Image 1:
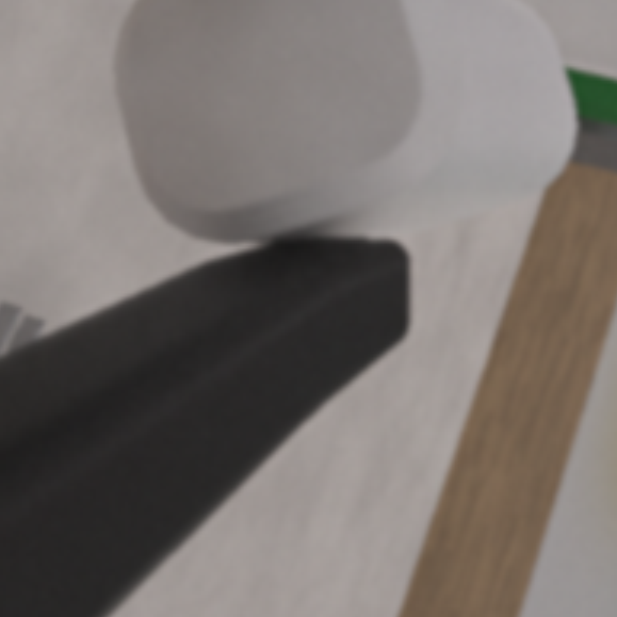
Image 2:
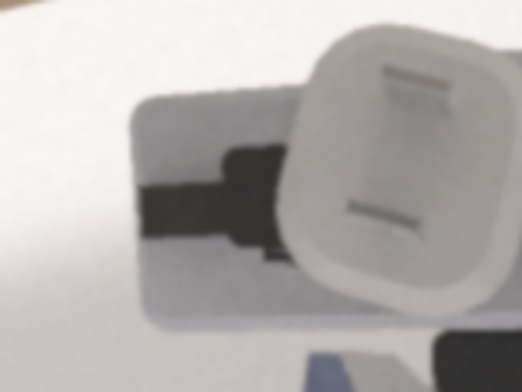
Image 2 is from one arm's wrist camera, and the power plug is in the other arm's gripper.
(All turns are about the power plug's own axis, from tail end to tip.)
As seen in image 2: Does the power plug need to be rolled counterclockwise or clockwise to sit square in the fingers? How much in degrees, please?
counterclockwise, 18.6°
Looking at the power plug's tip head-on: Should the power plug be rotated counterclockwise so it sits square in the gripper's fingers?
yes
